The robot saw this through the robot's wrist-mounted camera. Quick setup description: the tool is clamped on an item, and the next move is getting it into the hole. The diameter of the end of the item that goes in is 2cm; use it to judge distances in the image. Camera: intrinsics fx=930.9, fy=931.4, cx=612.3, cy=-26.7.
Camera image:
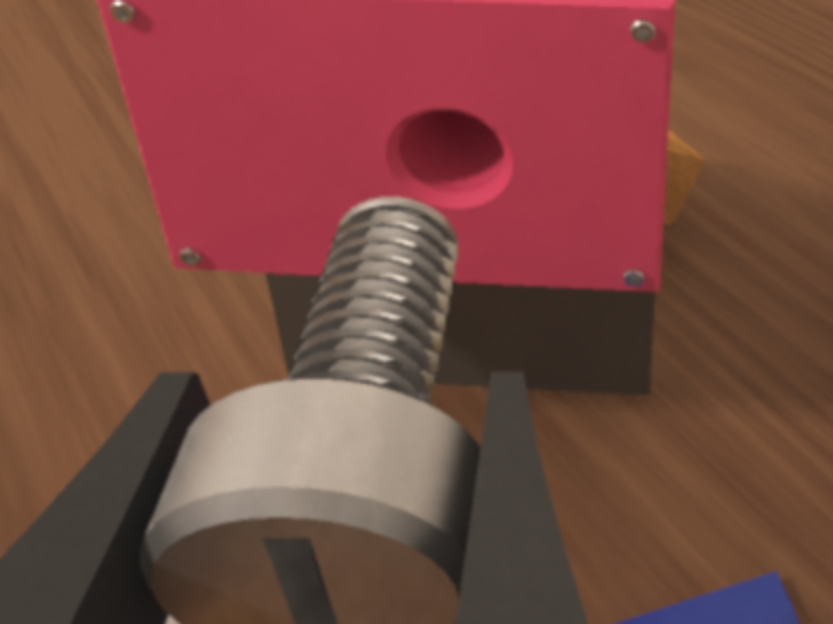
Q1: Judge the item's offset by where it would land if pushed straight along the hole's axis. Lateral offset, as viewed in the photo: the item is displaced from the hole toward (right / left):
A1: Left

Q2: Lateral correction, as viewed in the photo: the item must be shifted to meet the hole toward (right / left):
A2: Right

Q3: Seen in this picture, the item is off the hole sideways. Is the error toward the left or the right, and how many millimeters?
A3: Toward the left, 4.1 mm

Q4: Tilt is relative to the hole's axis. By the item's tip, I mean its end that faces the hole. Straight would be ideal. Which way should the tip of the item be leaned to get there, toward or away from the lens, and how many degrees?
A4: Away from the lens, 3°

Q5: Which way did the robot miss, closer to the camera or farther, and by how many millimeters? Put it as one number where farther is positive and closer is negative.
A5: -7.6 mm

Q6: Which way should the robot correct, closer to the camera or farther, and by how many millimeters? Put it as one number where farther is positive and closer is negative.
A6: +7.6 mm

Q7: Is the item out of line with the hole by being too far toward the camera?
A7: Yes

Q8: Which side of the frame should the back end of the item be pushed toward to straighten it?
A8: Left
